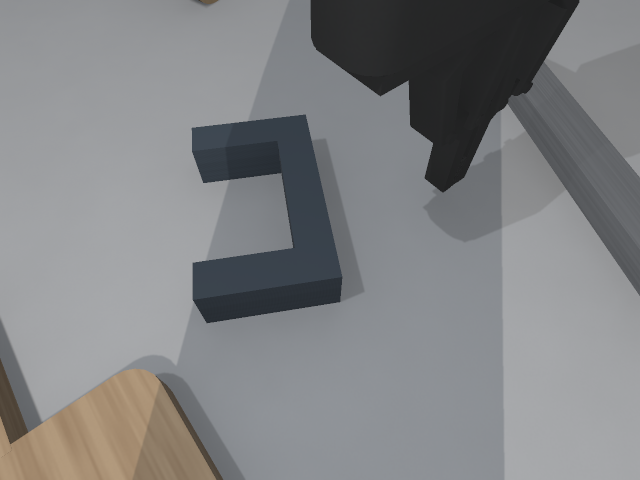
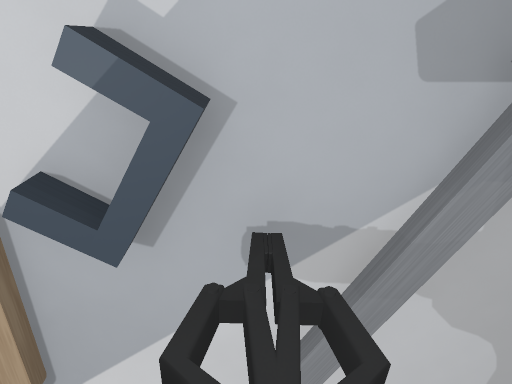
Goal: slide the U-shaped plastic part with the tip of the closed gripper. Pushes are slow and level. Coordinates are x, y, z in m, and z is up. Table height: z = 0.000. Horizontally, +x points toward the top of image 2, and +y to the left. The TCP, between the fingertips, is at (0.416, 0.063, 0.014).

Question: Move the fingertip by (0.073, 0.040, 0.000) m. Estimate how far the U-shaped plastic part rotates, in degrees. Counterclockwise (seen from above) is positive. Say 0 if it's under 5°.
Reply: 18

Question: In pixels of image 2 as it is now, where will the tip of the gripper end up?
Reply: (171, 94)

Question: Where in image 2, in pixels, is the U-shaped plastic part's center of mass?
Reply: (120, 165)
